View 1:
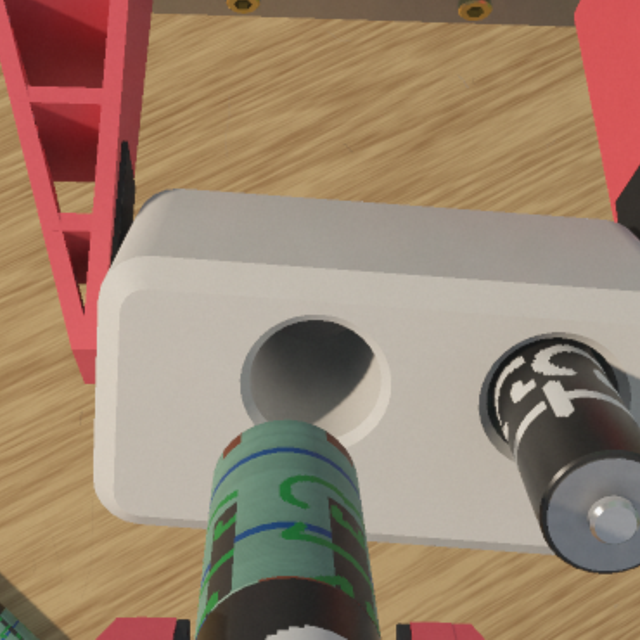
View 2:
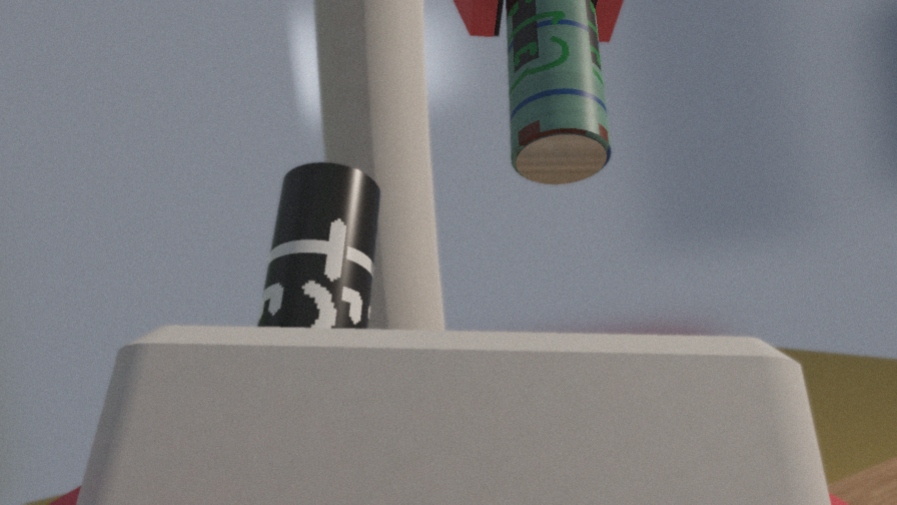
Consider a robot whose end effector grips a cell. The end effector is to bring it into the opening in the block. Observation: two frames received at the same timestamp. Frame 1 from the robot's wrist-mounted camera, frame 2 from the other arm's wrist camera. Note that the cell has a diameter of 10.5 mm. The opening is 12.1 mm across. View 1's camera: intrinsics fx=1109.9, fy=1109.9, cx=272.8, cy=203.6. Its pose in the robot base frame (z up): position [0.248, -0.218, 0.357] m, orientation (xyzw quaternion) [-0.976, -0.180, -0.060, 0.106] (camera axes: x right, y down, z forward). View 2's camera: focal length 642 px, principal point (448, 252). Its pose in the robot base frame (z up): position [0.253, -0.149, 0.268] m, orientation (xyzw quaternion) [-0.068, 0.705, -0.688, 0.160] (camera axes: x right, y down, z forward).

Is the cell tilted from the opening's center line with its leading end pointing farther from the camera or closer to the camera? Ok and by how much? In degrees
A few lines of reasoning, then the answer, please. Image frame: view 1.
If it were straight, the cell would be seen about 30° from end-on
It's seen about 29° from end-on
Its rear end leans 30 - 29 = 1° closer to the camera, so its leading end points farther from the camera
Final answer: 1° farther

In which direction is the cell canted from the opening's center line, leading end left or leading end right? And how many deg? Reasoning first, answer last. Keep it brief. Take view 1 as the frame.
Leading end at (285, 484)
10 mm back along its center line: (286, 562)
If it were straight, that would be at (283, 564)
The difference has a component of 3.3 px right
At about 15.77 px/mm, that's 3.3 / 15.77 = 0.2 mm
Its rear end leans asin(0.2 / 10) = 1° that way, so its leading end points left
Final answer: 1° left

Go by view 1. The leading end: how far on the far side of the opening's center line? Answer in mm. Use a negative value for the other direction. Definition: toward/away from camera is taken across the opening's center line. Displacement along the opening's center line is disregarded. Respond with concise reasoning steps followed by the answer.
View 1: leading end at (285, 484), opening at (315, 385)
View 2: leading end at (560, 161), opening at (540, 361)
Let g be the gap along the axis, d the offset away from view 1's camera, and s the offset to the right in view 1
s ≈ -2.5 mm
In view 1 it looks 7.0 mm out along the axis: 0.42 g + 0.91 d + 0.03 s = 7.0
In view 2 it looks 20.8 mm out along the axis: 0.96 g - 0.29 d + 0.05 s = 20.8
Solving: g = 21.2 mm, d = -2.0 mm
Final answer: -2.0

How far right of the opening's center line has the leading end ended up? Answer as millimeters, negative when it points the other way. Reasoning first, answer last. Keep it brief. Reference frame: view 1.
Leading end at (285, 484), opening at (315, 385)
Gap along the axis ≈ 21.3 mm
Pushed straight in, it lands at (288, 363)
Its miss has a component of 27.1 px left
Scale that way ≈ 11.02 px/mm
Offset = 27.1 / 11.02 = 2.5 mm
Final answer: -2.5
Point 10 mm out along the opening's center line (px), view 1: (317, 437)
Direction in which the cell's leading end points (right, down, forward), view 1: [0.00, -0.25, 0.97]
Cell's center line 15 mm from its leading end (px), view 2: (552, 51)
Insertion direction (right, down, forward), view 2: [-0.03, 0.89, -0.45]
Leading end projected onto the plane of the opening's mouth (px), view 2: (571, 356)

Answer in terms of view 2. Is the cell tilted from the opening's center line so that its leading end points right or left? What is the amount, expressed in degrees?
1° right
